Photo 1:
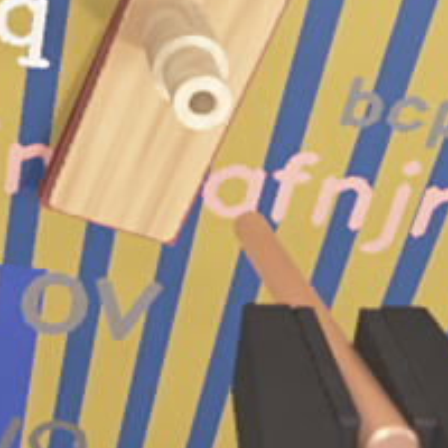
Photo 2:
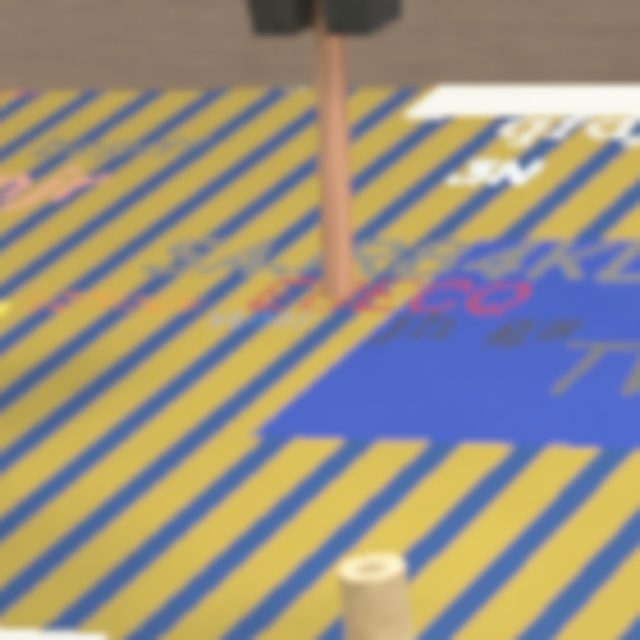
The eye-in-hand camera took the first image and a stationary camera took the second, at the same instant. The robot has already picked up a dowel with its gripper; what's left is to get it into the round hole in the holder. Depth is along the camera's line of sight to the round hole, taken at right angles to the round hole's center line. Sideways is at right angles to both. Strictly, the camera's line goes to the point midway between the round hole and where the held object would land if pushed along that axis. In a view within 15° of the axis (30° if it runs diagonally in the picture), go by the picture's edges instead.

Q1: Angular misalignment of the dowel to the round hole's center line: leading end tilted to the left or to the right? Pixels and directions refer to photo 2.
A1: left
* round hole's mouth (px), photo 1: (202, 104)
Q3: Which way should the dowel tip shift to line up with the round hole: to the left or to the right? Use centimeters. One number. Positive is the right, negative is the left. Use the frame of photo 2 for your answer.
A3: -0.01
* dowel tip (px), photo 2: (338, 298)
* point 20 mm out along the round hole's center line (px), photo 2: (356, 449)
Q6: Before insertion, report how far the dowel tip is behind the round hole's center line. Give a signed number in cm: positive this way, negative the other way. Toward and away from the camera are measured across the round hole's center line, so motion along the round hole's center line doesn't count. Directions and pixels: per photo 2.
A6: +0.01
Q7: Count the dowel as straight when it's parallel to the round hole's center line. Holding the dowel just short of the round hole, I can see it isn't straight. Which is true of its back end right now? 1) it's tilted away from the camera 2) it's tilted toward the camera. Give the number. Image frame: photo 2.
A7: 1
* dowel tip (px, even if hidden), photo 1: (248, 225)
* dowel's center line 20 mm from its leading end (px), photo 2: (334, 172)
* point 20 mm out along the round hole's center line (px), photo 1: (220, 151)
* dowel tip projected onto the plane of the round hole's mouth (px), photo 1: (202, 103)
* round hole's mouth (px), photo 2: (370, 566)
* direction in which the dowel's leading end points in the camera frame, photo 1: [0.02, -0.28, 0.96]
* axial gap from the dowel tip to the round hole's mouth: 4.54 cm
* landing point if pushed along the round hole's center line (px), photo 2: (371, 565)
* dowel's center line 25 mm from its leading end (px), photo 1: (289, 288)
